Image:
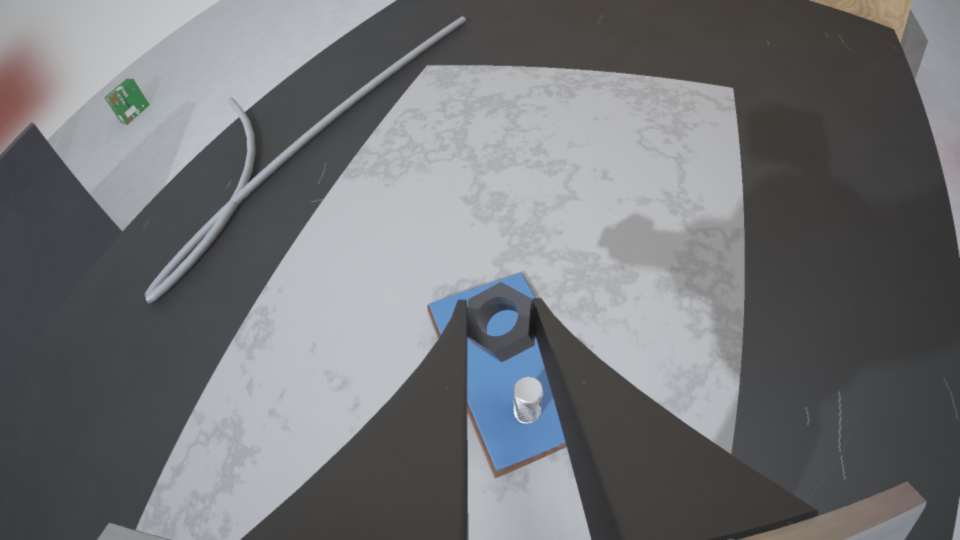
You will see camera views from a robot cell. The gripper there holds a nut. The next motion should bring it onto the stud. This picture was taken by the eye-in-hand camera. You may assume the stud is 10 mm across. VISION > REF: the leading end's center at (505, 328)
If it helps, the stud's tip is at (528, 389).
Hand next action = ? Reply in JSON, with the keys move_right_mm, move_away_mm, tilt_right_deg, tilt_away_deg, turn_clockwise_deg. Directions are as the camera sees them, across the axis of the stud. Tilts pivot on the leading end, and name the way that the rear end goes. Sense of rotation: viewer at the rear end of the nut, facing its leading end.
{"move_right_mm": 6.8, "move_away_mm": 2.3, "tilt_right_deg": 13, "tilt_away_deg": 12, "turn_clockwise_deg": 0}
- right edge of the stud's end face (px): (542, 389)
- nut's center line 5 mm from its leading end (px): (500, 321)
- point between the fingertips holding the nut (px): (499, 309)
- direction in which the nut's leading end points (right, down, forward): [0.29, 0.46, 0.84]
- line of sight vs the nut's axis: 25°
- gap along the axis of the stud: 41.1 mm
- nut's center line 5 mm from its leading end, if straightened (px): (505, 317)
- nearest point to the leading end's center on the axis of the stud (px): (532, 321)
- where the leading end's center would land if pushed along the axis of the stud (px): (507, 395)
